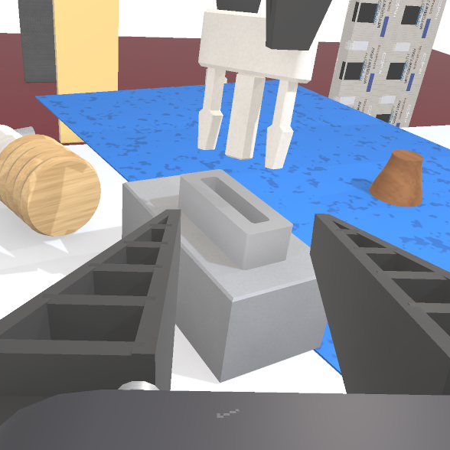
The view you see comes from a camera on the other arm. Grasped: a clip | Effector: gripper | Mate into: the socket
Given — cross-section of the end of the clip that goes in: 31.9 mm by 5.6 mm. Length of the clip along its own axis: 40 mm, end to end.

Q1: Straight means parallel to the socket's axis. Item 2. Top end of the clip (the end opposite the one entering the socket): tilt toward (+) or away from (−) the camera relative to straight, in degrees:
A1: -11°
